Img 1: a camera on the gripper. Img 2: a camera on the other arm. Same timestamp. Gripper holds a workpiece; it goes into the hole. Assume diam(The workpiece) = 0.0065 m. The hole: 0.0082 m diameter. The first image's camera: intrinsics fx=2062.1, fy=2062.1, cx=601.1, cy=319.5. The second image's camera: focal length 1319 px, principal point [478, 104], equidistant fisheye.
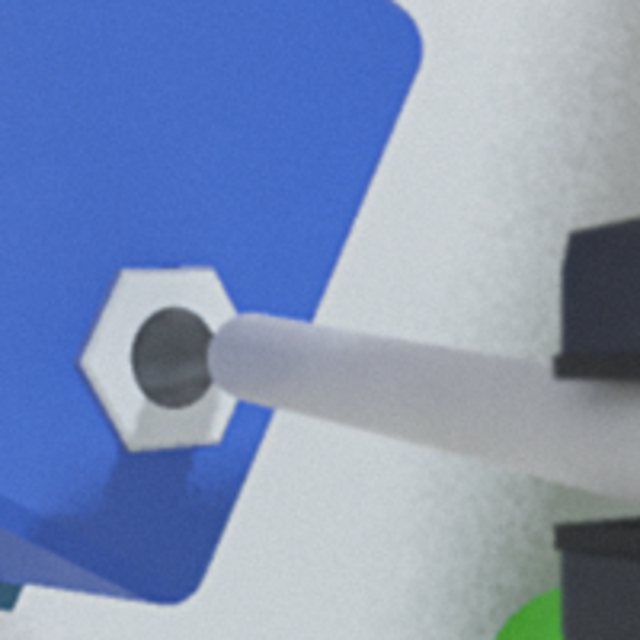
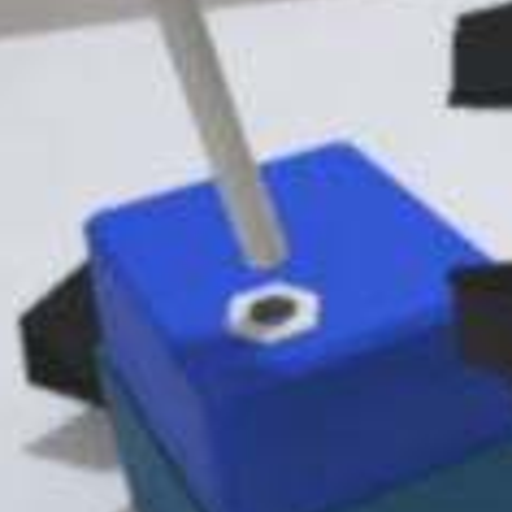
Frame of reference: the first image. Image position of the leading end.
[248, 356]

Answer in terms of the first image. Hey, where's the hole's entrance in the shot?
[175, 357]

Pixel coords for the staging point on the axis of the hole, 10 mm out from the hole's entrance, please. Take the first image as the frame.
[249, 358]

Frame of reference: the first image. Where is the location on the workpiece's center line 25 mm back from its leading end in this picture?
[399, 388]

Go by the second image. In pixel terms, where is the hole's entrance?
[272, 310]

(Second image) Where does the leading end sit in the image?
[267, 258]

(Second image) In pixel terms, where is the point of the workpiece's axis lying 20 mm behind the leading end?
[224, 142]

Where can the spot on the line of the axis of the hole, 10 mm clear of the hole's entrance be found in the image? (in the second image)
[266, 255]

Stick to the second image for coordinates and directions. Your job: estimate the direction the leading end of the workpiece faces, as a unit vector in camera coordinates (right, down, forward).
[0.25, 0.89, 0.39]

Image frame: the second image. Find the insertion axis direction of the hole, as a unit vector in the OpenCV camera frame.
[0.02, 0.90, 0.43]

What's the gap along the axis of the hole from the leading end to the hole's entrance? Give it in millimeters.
9.6 mm

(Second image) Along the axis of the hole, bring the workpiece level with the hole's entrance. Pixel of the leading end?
[274, 310]

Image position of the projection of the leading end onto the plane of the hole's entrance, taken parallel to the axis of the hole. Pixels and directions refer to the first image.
[177, 356]

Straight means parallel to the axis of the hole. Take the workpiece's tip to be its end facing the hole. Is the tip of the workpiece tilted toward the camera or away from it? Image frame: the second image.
toward

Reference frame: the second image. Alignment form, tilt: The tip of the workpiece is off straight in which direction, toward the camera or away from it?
The tip is off straight by 5° toward the camera.

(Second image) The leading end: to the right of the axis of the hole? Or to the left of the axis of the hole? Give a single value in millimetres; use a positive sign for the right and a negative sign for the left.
0.2

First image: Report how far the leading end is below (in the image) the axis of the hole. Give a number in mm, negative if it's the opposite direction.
-0.1
